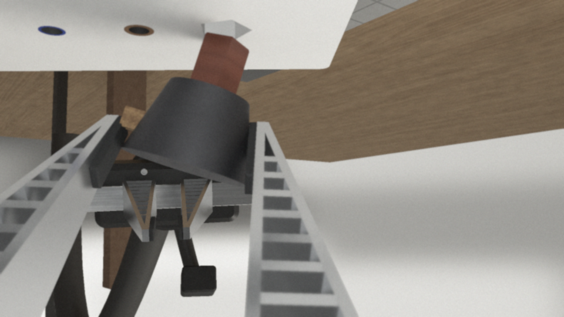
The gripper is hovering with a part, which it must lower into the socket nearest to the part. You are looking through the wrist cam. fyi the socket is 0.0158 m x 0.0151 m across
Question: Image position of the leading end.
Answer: (226, 42)
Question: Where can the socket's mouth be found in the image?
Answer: (225, 30)
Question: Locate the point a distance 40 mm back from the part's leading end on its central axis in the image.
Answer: (187, 163)
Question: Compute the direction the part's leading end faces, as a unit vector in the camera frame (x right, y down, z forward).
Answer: [0.28, -0.95, 0.14]
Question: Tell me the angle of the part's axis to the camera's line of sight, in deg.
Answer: 71 degrees
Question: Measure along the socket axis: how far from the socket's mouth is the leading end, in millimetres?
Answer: 2.0 mm
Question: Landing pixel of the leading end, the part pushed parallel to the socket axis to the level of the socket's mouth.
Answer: (226, 36)
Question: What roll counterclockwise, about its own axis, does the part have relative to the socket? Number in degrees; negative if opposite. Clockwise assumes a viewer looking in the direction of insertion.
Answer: -1
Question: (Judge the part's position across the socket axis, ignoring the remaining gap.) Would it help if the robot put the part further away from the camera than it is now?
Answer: No
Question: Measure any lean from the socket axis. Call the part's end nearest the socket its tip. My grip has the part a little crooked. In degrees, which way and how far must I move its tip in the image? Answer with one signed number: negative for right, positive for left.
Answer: 18°
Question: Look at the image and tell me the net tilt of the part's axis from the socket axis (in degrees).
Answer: 18 degrees
